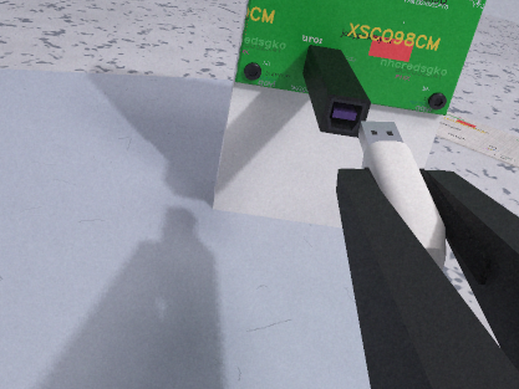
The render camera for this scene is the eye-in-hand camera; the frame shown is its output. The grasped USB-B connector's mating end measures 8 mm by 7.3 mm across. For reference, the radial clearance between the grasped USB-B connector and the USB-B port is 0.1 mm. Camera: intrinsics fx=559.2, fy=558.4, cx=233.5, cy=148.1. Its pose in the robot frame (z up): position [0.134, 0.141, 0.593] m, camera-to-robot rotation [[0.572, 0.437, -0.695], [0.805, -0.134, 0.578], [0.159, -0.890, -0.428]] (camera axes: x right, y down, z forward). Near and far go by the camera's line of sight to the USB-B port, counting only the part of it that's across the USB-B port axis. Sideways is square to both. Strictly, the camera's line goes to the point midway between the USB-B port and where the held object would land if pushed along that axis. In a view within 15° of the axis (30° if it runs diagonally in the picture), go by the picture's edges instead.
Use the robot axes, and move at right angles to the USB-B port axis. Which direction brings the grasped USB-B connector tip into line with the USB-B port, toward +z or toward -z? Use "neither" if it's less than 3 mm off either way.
-z
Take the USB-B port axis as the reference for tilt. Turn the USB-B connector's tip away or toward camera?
away
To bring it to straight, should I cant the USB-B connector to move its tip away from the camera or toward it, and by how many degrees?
Tip away from the camera, 5°
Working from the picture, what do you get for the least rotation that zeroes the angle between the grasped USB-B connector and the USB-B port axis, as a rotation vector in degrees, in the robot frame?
[-4, -5, 0]
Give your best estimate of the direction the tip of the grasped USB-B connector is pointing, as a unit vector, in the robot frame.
[-0.80, 0.59, 0.11]
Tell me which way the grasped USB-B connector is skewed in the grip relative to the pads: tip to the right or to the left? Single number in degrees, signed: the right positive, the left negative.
1
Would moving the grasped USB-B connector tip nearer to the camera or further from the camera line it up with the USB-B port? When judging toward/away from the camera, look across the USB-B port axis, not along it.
Further
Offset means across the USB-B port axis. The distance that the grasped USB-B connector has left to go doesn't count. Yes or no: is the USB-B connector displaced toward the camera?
Yes
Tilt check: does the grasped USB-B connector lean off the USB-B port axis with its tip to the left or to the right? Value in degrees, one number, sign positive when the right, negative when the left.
3
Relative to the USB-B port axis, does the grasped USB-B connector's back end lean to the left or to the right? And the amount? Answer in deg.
3° left
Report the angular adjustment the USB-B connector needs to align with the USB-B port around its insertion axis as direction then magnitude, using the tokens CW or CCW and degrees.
CW 8
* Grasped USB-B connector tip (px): [375, 134]
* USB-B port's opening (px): [344, 116]
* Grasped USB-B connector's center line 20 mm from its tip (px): [392, 181]
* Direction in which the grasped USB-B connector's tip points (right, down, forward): [0.03, -0.52, 0.85]
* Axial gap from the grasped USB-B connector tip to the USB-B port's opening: 19.3 mm
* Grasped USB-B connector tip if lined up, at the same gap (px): [357, 146]
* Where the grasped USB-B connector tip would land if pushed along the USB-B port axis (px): [360, 105]
